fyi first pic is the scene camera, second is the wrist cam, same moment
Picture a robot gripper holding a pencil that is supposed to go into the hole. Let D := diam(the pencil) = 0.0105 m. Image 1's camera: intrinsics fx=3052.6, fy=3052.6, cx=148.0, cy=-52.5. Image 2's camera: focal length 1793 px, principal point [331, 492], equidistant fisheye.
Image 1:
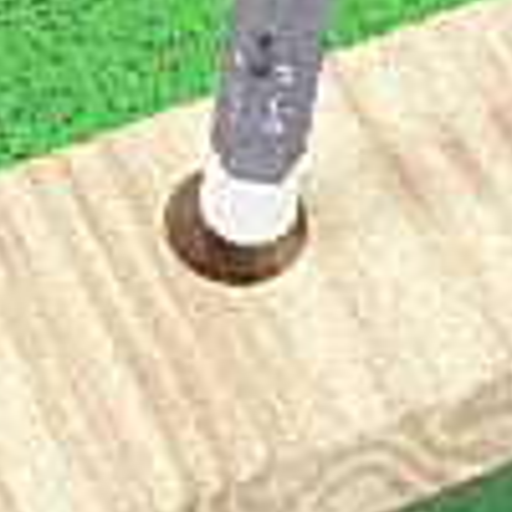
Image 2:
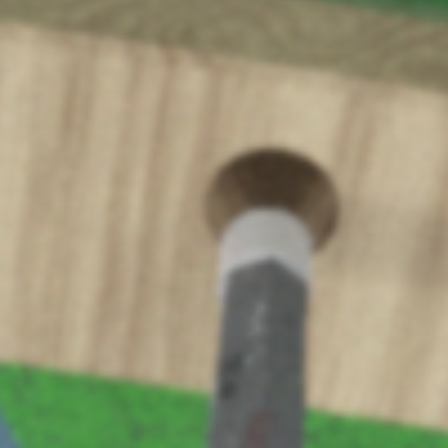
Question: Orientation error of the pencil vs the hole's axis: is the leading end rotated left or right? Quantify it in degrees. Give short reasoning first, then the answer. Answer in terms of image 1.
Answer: Leading end at [247, 207]
30 mm back along its center line: [273, 49]
If it were straight, that would be at [273, 49]
The difference has a component of 0.0 px left
At about 9.77 px/mm, that's 0.0 / 9.77 = 0.0 mm
Its rear end leans asin(0.0 / 30) = 0° that way
So: 0 degrees
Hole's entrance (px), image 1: [236, 223]
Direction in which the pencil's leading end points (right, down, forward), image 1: [-0.06, 0.61, 0.79]
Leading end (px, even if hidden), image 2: [267, 245]
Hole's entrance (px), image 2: [272, 208]
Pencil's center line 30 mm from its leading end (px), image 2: [258, 384]
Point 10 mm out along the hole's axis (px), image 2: [269, 248]
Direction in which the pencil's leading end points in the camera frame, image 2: [0.00, -0.59, 0.81]
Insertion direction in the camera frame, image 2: [0.00, -0.59, 0.81]
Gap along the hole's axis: 6.0 mm
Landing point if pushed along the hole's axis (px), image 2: [269, 221]
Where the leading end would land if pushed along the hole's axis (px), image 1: [243, 237]

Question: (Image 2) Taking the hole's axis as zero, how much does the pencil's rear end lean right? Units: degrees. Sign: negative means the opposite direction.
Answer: 0

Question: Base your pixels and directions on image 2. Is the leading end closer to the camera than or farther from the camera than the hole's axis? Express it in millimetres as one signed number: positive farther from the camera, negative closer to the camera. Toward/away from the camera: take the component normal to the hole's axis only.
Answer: 1.9
